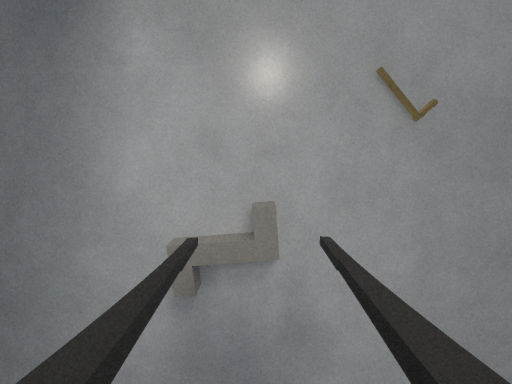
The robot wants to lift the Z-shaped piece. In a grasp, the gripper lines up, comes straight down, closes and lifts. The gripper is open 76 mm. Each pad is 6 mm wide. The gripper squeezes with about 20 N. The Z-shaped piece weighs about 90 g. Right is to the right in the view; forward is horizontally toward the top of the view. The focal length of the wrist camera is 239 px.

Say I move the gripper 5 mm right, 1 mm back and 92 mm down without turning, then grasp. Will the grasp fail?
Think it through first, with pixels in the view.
Open fingertips: [225, 208] and [300, 207]
Their height above the table: 18 mm
Way in: clear.
The fingers overlap it by 6 mm from their tips.
Width at the pads: 23 mm
Once gripped, the pads press on it head-on.
Weight: about 90 g
Center of mass: [224, 248], 61 mm horizontally from the middle of where it's gripped
The pads can hold that.
Answer: No
